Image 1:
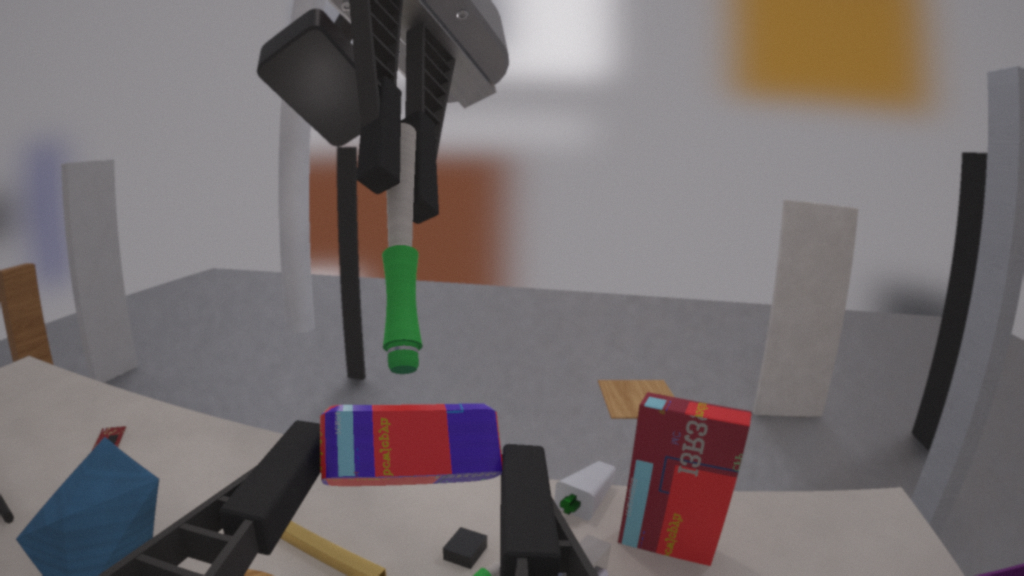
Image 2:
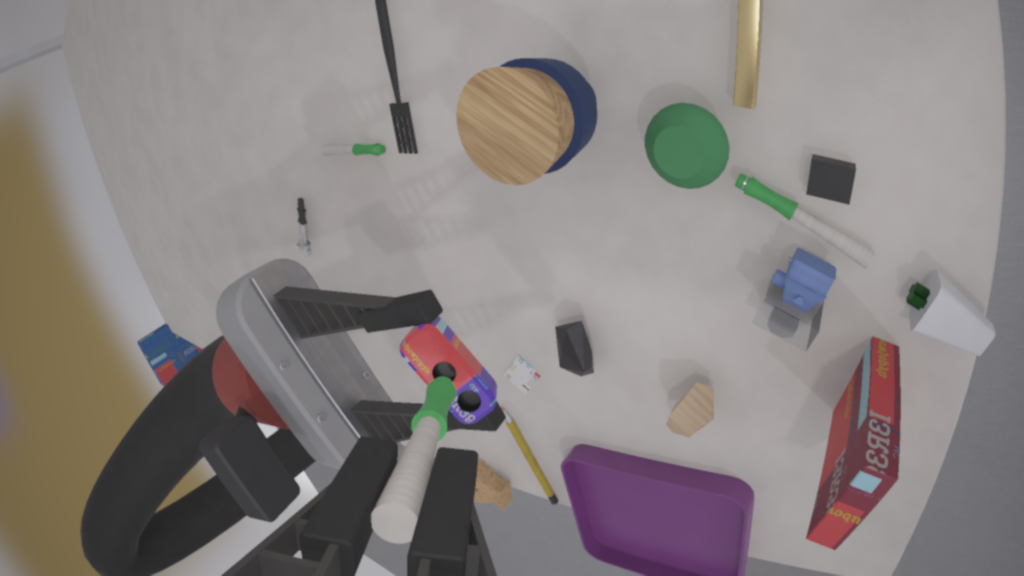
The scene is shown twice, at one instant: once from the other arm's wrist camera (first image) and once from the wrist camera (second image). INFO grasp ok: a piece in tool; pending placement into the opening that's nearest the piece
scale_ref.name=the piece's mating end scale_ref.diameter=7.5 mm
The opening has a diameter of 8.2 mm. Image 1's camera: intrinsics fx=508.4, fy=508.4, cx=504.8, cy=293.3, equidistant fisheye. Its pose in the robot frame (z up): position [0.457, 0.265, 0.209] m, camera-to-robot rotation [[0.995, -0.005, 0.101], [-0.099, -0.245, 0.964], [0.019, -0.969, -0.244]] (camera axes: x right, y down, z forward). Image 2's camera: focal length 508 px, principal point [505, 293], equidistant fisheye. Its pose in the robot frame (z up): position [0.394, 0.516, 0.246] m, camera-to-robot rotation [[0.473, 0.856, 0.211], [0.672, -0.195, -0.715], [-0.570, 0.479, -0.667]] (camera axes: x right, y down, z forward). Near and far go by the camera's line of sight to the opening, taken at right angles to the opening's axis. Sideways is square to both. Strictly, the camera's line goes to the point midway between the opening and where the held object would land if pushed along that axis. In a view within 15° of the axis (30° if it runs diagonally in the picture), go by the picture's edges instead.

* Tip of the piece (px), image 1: [403, 370]
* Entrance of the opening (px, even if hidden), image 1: [399, 412]
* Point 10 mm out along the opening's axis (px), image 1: [398, 371]
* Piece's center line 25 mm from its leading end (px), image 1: [400, 278]
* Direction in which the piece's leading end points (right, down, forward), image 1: [0.12, 0.88, -0.45]
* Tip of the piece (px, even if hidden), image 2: [443, 386]
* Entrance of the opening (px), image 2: [444, 373]
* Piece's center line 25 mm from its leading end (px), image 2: [432, 416]
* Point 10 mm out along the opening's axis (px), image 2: [440, 382]
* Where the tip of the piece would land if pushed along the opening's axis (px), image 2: [447, 375]
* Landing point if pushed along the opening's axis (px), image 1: [405, 412]
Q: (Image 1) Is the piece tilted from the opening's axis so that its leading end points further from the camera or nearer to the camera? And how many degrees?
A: 0°
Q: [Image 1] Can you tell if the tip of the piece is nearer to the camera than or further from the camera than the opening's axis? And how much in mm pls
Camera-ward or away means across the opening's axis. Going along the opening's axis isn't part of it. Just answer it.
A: 0 mm
